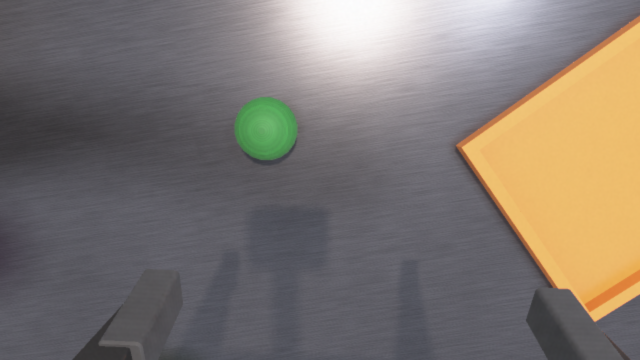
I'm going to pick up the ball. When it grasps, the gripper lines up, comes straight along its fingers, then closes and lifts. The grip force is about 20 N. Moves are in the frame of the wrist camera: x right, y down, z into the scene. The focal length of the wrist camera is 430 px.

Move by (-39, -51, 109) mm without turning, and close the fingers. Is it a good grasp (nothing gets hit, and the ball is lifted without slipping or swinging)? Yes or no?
No

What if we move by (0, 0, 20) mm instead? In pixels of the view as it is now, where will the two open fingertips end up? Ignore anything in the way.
(203, 271) and (497, 285)

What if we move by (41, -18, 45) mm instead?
(335, 206) and (583, 218)
